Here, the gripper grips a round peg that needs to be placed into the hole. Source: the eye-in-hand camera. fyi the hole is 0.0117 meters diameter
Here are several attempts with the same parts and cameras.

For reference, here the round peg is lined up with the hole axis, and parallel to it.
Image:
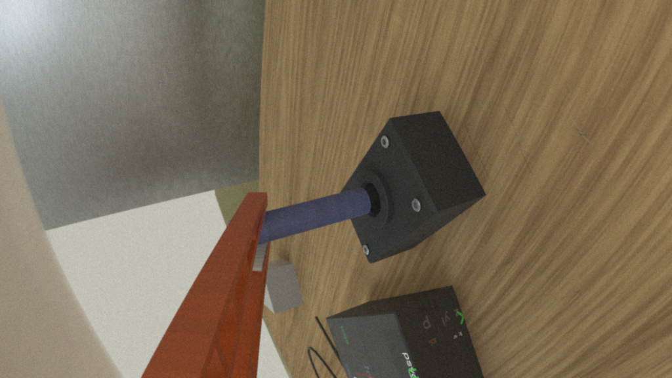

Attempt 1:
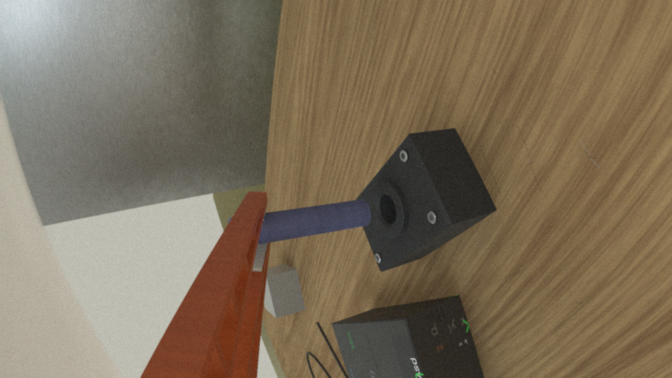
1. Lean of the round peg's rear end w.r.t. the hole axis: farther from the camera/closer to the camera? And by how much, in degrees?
1° closer
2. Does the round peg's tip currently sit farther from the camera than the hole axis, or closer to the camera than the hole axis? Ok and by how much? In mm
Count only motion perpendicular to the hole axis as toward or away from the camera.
2 mm closer

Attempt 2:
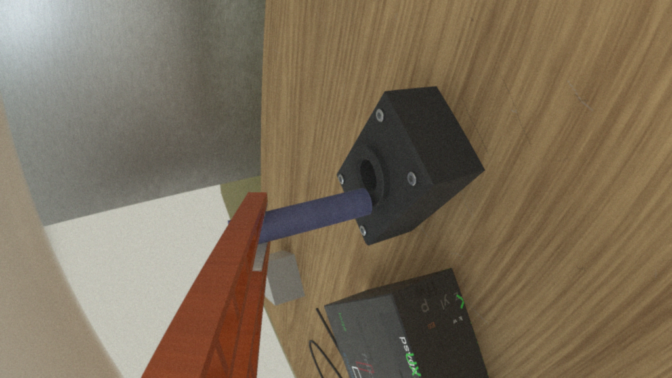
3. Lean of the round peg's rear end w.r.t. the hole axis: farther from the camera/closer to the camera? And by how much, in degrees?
3° farther
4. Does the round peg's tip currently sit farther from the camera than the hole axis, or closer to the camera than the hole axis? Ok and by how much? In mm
1 mm farther

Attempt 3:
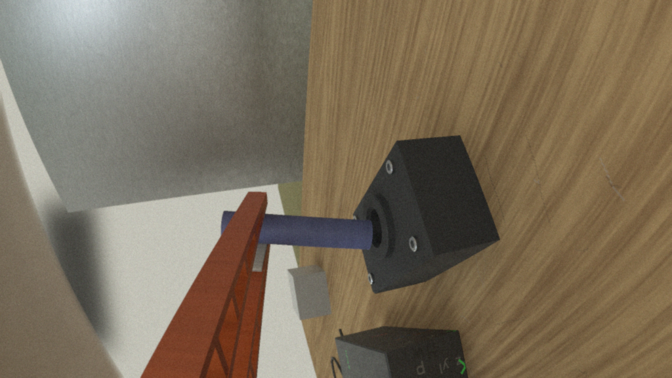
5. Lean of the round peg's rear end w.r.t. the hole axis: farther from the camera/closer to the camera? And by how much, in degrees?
6° farther
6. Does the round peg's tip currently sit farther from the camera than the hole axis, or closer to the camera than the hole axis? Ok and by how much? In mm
2 mm farther

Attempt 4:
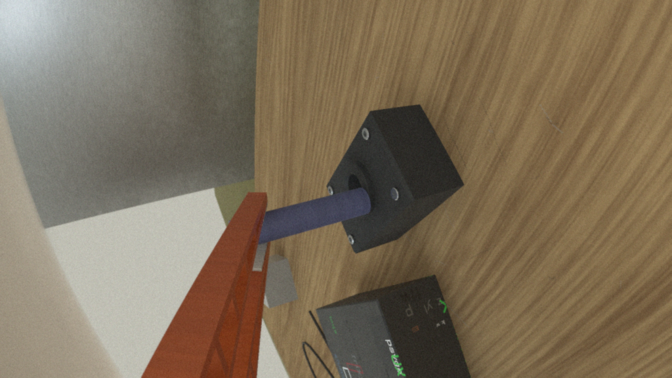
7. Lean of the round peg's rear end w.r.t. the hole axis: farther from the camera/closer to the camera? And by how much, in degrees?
0°
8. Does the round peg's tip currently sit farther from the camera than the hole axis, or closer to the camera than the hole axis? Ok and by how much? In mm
7 mm closer

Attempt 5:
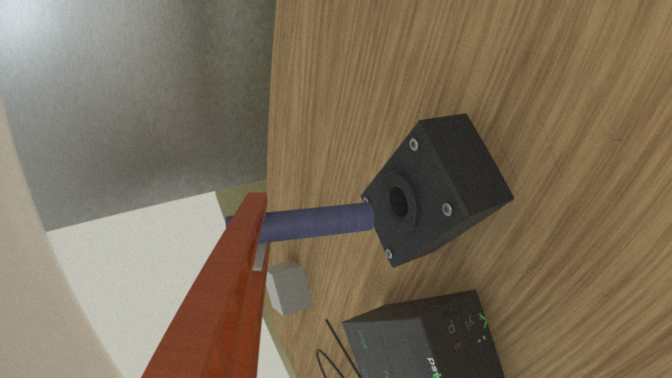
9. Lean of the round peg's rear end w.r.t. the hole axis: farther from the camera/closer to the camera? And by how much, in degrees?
9° farther
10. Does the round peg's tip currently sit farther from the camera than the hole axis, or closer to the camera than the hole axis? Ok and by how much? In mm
1 mm farther

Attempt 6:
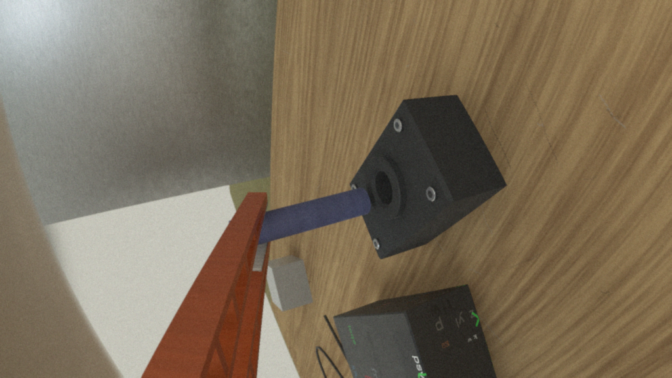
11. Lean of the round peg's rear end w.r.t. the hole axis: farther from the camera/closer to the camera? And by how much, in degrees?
2° closer
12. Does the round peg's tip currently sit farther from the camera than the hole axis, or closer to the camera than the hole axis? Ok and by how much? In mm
11 mm farther
